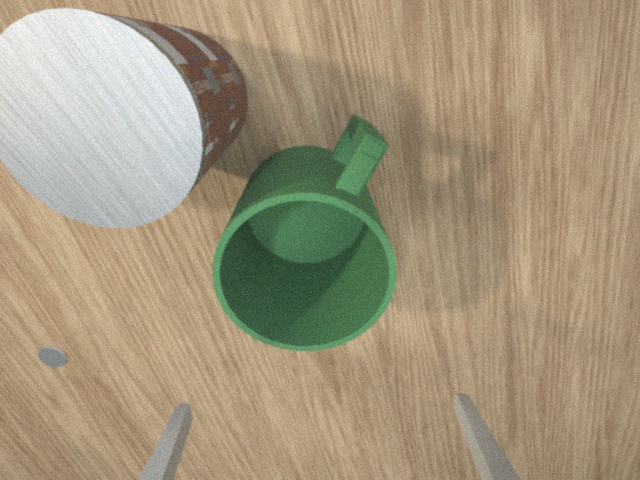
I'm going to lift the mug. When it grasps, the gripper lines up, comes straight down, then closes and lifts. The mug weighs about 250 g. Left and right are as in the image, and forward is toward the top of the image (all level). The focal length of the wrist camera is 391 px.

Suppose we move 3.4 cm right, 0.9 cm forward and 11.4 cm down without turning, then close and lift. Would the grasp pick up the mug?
Yes

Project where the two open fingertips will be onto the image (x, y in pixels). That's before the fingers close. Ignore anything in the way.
(303, 231) and (450, 227)
